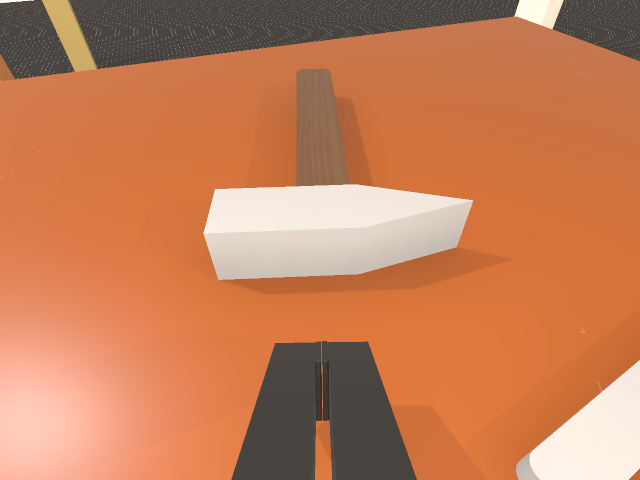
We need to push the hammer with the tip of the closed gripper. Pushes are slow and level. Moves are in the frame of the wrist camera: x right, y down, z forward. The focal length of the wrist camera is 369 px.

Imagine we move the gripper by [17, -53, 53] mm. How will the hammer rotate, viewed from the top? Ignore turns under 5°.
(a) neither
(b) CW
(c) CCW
c
